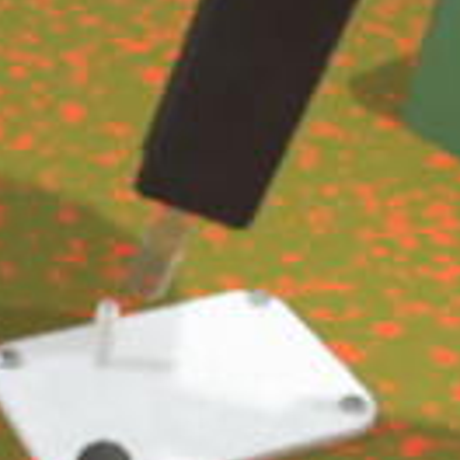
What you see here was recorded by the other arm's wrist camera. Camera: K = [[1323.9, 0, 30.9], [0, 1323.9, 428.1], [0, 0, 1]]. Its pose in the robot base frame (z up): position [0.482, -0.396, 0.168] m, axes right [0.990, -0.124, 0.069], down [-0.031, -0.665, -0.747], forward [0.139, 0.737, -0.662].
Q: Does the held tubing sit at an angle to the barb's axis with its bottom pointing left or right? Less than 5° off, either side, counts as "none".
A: Left
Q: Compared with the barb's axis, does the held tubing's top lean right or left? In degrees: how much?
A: Right, 12°
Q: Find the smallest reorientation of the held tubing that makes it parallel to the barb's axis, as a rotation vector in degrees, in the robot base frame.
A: [-5, -11, 0]
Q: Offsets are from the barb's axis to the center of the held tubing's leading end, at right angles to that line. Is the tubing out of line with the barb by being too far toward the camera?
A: Yes
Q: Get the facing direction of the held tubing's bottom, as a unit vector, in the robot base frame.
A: [-0.19, 0.09, -0.98]
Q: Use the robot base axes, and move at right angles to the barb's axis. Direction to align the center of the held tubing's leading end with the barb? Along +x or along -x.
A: -x
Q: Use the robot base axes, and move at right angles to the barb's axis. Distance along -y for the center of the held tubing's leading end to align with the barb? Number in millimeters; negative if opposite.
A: -8.3
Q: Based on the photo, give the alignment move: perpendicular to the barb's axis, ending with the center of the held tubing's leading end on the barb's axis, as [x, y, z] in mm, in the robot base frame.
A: [-4.1, 8.3, 0.0]
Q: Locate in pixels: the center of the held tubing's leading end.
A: [144, 286]
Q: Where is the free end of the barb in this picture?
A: [108, 307]
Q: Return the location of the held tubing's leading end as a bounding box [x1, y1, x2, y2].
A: [125, 274, 162, 299]
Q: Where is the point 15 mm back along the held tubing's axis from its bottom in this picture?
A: [171, 223]
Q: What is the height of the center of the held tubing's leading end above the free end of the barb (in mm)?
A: 10.7 mm
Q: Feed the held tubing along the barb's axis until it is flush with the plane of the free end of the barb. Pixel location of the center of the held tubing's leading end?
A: [137, 333]
